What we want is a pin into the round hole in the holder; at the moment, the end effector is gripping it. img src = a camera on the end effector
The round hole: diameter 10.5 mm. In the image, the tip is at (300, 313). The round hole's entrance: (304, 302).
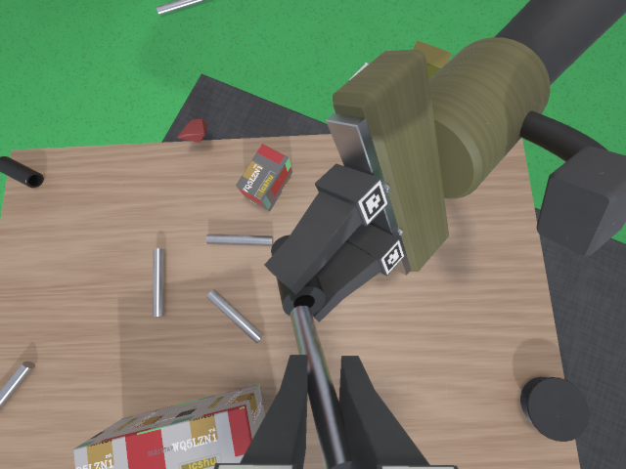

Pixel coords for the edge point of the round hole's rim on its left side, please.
(293, 306)

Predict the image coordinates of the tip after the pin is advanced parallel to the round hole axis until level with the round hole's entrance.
(297, 299)

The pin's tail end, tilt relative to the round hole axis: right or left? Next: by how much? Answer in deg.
0.0°

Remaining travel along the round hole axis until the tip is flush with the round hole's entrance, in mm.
8.2 mm

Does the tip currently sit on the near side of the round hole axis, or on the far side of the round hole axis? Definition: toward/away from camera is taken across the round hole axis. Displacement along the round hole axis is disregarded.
near side

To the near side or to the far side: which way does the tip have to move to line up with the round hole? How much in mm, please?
3.4 mm to the far side

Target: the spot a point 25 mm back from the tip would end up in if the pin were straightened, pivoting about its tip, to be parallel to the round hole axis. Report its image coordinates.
(313, 362)

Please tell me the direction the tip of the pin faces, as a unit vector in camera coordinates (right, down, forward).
[-0.23, -0.56, 0.80]

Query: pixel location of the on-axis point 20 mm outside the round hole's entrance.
(314, 337)
